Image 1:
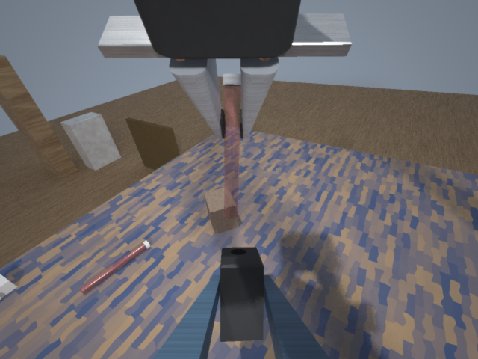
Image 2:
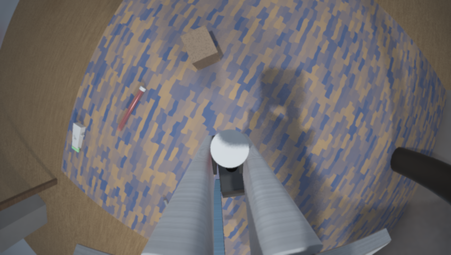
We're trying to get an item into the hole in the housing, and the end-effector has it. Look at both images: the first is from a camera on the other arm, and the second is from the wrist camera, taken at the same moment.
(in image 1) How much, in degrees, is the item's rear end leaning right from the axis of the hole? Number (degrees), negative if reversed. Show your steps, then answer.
Tip at (230, 216)
50 mm back along its center line: (231, 154)
If it were straight, that would be at (231, 153)
The difference has a component of 1.1 px right
At about 1.33 px/mm, that's 1.1 / 1.33 = 0.8 mm
Its rear end leans asin(0.8 / 50) = 1° that way, so its tip points left
Answer: 1
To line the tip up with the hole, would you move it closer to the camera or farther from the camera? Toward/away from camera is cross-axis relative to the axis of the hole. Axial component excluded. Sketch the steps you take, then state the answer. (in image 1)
Image 1: tip at (230, 216), hole at (238, 251)
Image 2: tip at (224, 159), hole at (231, 166)
Let g be the gap along the axis, d the offset away from image 1's camera, and s the offset to the right in image 1
s ≈ -6.2 mm
In image 1 it looks 27.5 mm out along the axis: 0.93 g + 0.35 d + 0.01 s = 27.5
In image 2 it looks 5.8 mm out along the axis: 0.28 g + 0.95 d + 0.12 s = 5.8
Solving: g = 30.4 mm, d = -2.1 mm
Answer: farther
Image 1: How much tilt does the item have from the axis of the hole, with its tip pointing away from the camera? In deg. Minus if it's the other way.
16
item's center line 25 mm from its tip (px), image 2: (225, 158)
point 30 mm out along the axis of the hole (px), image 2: (231, 156)
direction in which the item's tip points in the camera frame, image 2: [-0.02, 0.21, 0.98]
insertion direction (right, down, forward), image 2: [0.03, 0.48, 0.88]
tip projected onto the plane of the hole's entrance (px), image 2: (225, 168)
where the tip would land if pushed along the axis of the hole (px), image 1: (230, 252)
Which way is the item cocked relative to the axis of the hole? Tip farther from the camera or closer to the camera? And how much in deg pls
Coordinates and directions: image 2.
16° farther
